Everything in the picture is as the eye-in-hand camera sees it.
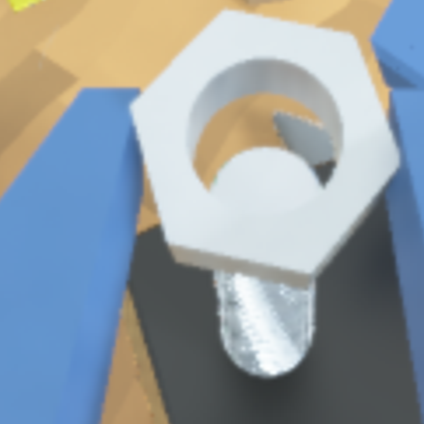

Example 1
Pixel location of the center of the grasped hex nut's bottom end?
(264, 162)

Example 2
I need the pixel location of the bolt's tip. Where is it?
(265, 196)

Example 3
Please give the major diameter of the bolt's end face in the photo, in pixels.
106

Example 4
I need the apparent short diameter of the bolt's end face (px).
99

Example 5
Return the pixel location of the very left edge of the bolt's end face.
(212, 197)

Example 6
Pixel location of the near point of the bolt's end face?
(266, 248)

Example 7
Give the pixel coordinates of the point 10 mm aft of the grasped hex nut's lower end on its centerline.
(264, 142)

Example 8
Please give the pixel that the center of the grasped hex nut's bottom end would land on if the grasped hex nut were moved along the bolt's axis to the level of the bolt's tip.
(265, 240)

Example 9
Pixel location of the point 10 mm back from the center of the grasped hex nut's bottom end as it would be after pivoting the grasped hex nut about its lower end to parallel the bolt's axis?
(264, 120)

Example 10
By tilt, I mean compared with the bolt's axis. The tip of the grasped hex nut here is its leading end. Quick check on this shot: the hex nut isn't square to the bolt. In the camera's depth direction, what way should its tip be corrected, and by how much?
Toward the camera, 14°

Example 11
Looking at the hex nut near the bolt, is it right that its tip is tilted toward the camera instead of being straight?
No

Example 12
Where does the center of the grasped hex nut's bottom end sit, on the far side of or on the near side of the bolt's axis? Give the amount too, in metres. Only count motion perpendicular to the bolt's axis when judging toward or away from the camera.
0.006 m to the near side
